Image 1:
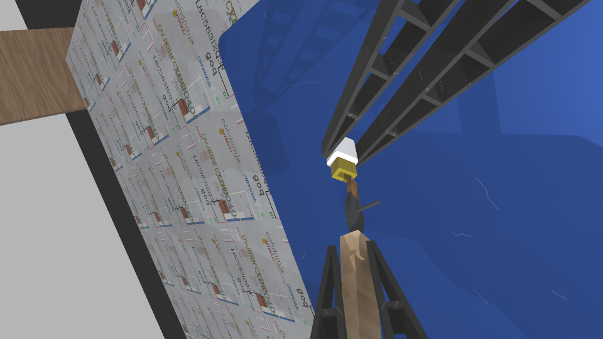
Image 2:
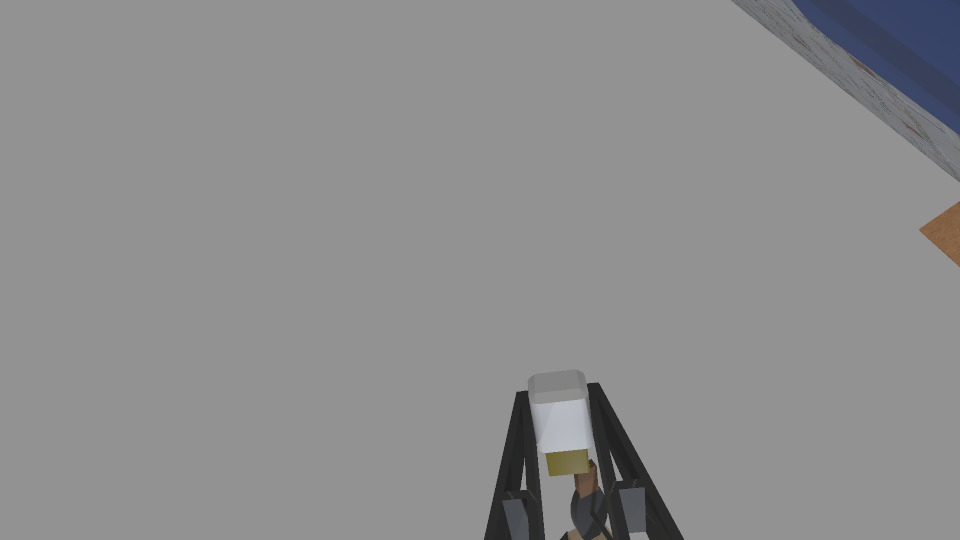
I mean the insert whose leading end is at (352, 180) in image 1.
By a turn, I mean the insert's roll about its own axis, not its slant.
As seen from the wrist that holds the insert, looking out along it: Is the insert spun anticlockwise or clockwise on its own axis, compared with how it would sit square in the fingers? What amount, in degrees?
29° anticlockwise
